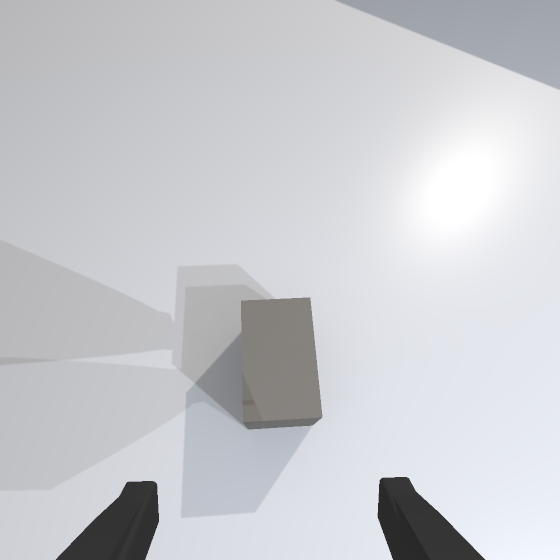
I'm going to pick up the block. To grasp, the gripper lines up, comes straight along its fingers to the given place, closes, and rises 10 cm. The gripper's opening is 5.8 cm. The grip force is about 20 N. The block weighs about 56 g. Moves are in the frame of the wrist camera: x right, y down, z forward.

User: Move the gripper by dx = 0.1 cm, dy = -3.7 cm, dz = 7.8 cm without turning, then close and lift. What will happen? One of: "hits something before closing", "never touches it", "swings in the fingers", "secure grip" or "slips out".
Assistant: secure grip

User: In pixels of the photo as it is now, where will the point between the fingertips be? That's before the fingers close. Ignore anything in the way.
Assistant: (275, 326)

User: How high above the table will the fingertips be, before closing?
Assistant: 2.7 cm

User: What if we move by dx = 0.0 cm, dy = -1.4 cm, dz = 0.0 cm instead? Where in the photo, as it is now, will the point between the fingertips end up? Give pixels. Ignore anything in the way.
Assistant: (269, 447)
